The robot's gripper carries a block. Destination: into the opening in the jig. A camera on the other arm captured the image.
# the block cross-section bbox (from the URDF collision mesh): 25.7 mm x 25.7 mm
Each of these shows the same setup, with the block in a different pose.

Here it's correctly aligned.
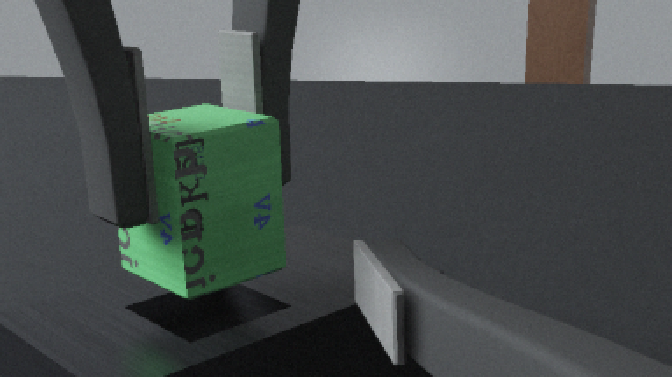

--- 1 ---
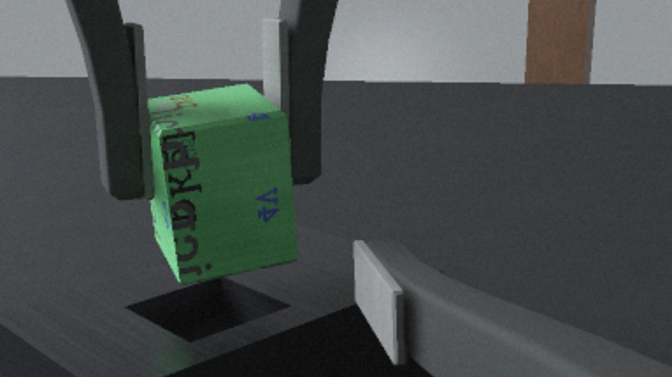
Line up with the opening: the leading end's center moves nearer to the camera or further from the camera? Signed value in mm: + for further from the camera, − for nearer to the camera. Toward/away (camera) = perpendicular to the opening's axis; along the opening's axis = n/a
-3.3
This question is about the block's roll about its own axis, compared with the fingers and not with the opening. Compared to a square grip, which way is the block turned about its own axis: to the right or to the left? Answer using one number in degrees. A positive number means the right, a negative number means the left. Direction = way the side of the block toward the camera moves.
0
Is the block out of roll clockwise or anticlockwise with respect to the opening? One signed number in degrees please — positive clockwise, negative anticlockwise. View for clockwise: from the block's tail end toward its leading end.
21
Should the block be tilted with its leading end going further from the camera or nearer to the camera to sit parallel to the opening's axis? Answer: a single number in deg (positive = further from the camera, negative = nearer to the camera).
-5
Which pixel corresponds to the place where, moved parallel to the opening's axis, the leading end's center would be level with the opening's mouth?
x=228, y=299
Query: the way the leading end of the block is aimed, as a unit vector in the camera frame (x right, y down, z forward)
[0.08, 0.88, 0.47]

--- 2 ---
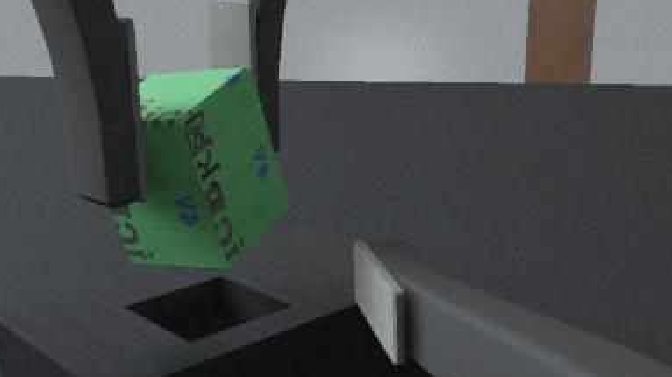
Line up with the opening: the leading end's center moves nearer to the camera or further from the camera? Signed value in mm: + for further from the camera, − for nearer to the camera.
-1.2
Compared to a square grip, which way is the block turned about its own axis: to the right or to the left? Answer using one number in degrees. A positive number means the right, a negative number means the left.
10
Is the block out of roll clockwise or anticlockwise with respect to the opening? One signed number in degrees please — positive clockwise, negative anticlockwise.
-20
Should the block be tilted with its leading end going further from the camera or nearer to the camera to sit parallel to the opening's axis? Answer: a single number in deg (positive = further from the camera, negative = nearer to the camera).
-8
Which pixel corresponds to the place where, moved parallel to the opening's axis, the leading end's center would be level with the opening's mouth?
x=218, y=303
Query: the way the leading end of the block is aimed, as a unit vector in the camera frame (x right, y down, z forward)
[0.25, 0.82, 0.51]

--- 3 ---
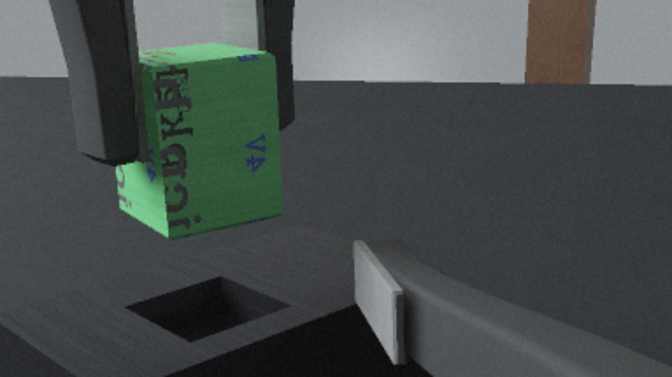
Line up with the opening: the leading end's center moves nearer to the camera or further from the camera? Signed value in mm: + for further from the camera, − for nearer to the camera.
2.1
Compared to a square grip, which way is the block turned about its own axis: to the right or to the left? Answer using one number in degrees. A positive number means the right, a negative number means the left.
-9
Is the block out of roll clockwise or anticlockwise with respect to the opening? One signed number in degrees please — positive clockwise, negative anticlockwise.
9
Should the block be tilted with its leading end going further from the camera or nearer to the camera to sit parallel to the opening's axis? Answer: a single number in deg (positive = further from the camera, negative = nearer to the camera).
0
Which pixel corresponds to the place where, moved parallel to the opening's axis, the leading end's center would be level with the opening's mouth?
x=208, y=310
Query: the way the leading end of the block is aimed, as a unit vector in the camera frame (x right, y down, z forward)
[0.05, 0.92, 0.38]

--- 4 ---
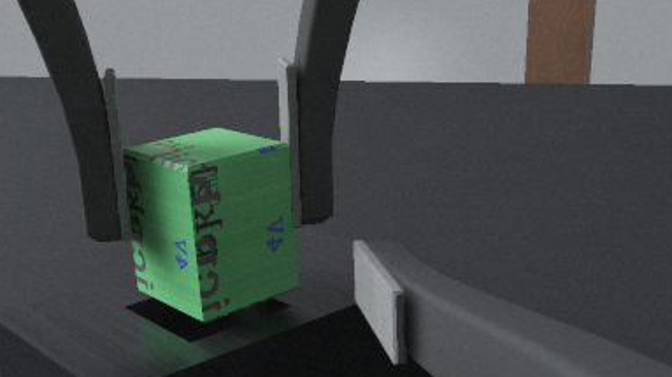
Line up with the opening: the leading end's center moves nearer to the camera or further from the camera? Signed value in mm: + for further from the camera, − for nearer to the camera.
-1.9
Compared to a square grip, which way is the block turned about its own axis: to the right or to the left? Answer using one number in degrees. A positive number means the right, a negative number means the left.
30
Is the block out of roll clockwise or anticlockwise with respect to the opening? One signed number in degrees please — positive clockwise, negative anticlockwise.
0
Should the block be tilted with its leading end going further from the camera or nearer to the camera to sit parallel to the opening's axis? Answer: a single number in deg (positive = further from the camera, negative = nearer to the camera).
-1
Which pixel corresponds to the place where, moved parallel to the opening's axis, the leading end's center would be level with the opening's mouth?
x=218, y=302
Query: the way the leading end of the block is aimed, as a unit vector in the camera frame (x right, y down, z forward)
[0.06, 0.92, 0.39]
